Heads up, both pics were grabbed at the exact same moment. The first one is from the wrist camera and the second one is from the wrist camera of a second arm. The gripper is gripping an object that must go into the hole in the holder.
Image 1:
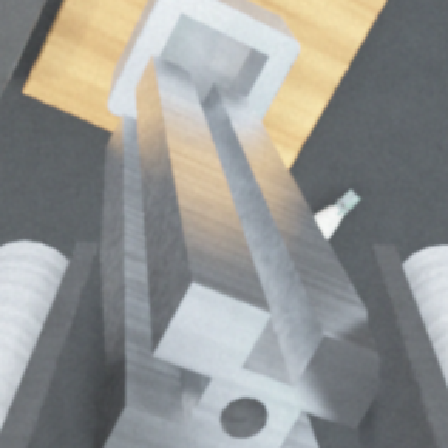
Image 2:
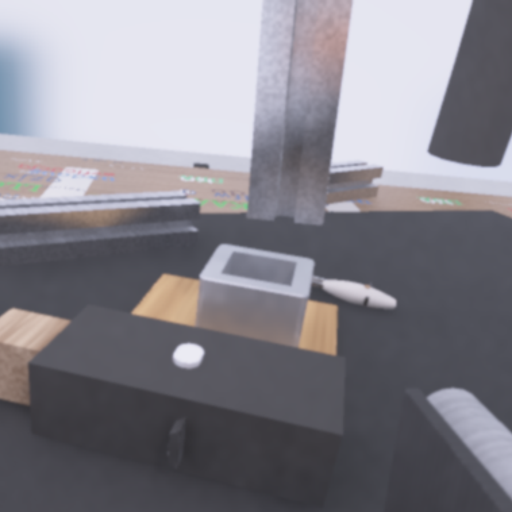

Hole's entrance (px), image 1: (203, 77)
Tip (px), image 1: (177, 122)
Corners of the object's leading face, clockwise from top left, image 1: (152, 52), (248, 98), (201, 188), (106, 147)
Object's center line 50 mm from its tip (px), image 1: (201, 231)
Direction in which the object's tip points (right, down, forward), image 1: [-0.15, -0.32, 0.94]
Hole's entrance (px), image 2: (260, 267)
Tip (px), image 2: (287, 212)
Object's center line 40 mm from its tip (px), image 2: (304, 52)
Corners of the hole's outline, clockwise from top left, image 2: (233, 251), (297, 262), (291, 286), (220, 273)
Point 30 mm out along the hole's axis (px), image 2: (276, 167)
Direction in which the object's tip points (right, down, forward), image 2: [-0.03, 0.90, 0.44]
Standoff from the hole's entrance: 19.0 mm
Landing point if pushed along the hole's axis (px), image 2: (276, 275)
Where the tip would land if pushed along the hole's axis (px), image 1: (175, 92)
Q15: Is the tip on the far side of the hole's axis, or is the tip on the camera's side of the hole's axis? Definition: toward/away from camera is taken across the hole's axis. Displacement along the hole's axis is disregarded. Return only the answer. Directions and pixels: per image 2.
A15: Camera's side
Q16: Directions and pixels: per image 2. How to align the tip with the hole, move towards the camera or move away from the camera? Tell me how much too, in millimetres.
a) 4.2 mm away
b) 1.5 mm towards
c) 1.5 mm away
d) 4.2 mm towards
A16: a
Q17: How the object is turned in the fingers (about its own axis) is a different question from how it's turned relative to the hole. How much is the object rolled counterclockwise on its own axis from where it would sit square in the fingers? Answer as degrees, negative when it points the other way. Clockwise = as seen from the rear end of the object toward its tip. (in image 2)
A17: -27
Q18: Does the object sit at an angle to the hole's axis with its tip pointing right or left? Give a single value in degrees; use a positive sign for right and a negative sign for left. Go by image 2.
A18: 4
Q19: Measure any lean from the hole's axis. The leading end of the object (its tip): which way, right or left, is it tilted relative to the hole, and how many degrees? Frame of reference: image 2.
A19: Right, 4°
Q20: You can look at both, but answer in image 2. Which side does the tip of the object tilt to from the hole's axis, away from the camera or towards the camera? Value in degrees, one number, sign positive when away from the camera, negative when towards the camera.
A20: -1
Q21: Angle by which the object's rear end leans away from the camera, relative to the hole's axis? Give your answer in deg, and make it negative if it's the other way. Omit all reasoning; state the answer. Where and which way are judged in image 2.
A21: 1
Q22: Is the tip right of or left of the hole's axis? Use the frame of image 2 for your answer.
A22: Right
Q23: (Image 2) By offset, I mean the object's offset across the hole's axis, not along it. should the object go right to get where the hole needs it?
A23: no
